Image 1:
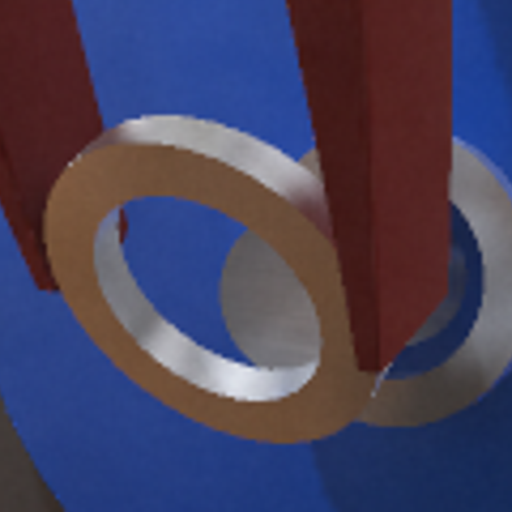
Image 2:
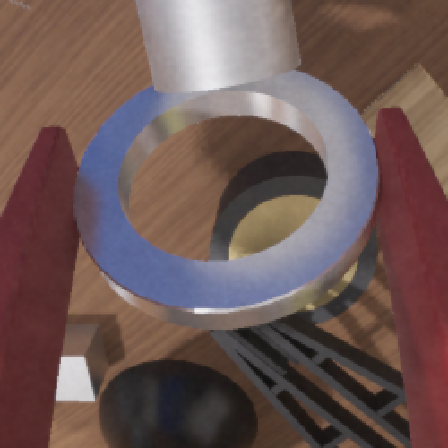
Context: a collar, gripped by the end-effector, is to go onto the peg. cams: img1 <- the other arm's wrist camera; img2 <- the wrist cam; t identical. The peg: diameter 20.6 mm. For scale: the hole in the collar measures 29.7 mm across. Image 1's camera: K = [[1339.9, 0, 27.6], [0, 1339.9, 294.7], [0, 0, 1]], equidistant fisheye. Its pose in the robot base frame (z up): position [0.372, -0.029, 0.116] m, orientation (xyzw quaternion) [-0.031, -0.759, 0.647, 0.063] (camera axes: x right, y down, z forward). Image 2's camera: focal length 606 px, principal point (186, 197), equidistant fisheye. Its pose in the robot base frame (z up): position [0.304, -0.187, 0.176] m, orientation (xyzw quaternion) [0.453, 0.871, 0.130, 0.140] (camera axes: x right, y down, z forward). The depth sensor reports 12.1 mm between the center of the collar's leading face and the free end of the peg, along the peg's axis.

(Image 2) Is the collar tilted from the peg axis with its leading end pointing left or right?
left
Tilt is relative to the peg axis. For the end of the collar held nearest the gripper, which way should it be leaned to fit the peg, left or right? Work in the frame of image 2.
left
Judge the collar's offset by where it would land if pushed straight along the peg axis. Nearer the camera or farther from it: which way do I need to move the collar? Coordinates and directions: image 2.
Farther from it.
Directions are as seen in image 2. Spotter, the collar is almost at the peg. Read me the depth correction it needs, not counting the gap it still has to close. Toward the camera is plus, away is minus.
-3.1 mm
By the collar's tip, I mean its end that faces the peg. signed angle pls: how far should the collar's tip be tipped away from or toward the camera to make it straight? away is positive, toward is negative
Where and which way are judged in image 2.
+34°
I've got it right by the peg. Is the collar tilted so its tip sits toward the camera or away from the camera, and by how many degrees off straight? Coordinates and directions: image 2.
Tip toward the camera, 34°
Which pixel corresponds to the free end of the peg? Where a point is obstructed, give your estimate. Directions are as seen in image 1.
(292, 296)
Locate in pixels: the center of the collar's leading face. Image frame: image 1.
(226, 273)
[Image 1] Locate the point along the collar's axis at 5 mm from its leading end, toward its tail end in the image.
(205, 300)
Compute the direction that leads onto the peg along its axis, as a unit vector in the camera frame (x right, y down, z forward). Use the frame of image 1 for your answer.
[0.61, -0.09, 0.79]
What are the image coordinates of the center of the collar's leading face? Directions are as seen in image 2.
(221, 167)
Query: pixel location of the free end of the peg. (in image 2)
(227, 74)
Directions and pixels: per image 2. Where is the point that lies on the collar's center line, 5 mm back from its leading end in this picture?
(226, 188)
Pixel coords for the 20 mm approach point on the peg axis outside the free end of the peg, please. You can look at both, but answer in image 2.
(251, 207)
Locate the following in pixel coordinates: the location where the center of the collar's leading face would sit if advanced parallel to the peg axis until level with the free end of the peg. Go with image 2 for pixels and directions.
(205, 82)
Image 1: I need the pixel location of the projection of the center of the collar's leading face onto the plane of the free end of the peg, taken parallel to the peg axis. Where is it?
(274, 265)
